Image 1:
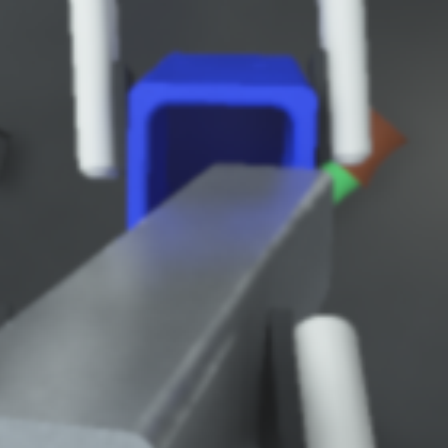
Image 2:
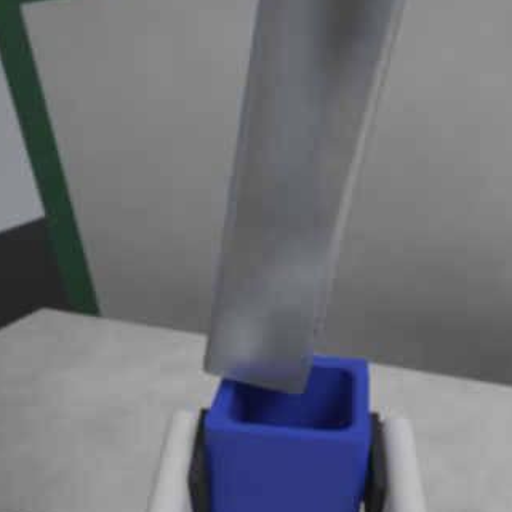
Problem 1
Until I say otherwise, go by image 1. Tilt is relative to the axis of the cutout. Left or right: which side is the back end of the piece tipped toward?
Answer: Left
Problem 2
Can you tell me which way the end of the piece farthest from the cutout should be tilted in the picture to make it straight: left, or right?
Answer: Right
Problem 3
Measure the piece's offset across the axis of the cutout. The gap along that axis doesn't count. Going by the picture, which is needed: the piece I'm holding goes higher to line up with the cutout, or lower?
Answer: higher
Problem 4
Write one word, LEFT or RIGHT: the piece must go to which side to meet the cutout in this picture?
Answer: LEFT
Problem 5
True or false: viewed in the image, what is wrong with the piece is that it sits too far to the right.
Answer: True
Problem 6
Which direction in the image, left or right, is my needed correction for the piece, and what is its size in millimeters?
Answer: Left, 7 mm
